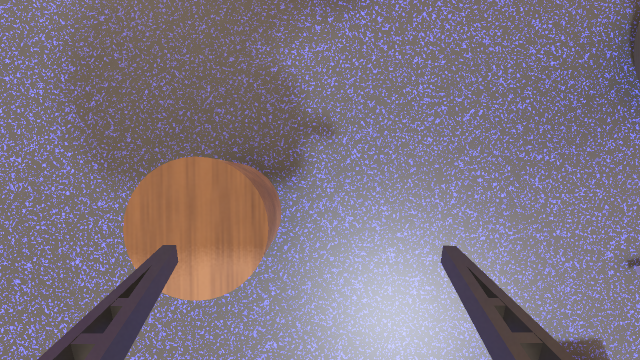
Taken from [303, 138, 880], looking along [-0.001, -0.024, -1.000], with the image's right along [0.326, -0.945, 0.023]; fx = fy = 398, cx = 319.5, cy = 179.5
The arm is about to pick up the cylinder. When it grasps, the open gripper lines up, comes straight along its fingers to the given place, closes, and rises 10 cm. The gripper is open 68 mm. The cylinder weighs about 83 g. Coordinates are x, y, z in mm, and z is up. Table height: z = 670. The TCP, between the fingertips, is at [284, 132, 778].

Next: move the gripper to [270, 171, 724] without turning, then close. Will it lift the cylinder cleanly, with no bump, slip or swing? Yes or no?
Yes
